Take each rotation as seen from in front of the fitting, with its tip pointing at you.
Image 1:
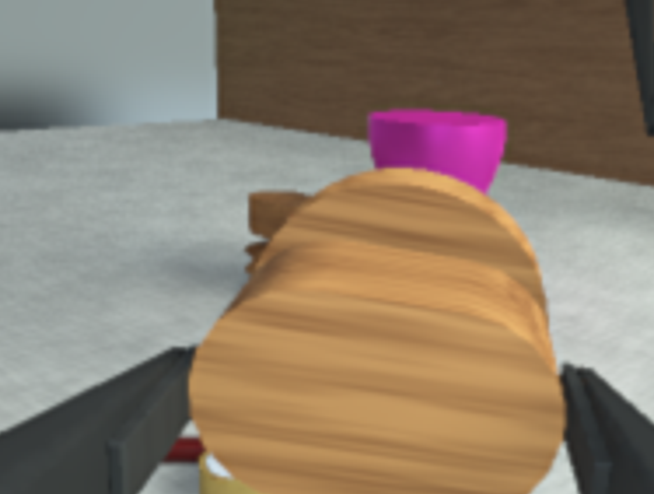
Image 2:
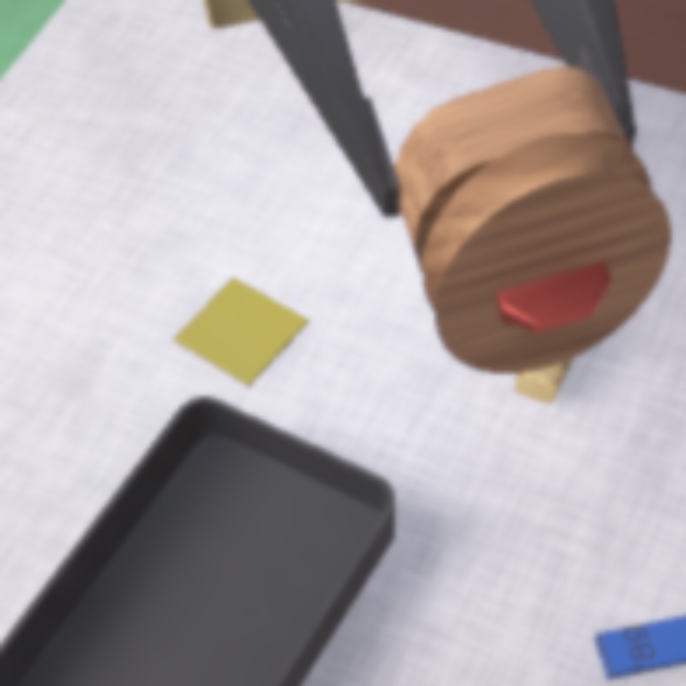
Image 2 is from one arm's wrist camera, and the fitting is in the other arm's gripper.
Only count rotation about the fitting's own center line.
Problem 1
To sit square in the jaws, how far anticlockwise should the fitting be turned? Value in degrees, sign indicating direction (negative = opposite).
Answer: -6
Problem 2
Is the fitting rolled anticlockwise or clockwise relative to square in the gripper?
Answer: anticlockwise
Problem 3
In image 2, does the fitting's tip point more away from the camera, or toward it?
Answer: toward
